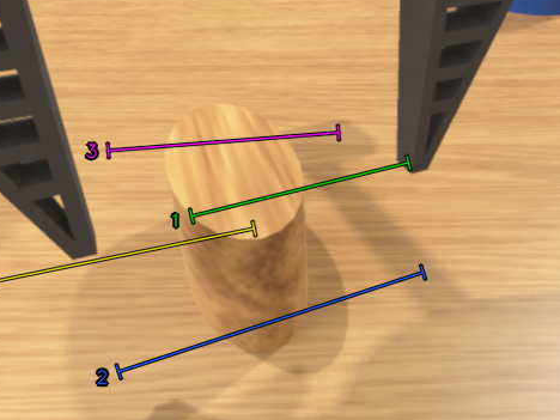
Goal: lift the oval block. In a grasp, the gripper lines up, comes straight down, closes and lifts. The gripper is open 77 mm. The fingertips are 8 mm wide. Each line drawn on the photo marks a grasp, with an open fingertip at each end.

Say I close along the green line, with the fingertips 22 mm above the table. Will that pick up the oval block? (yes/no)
no
